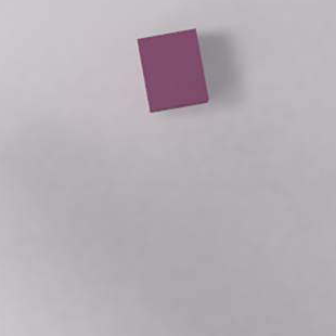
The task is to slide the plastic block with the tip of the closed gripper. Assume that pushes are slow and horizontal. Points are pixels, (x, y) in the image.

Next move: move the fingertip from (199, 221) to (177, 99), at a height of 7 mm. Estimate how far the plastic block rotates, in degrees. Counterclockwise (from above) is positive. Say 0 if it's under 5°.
0

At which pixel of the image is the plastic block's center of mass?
(172, 71)

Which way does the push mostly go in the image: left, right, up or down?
up
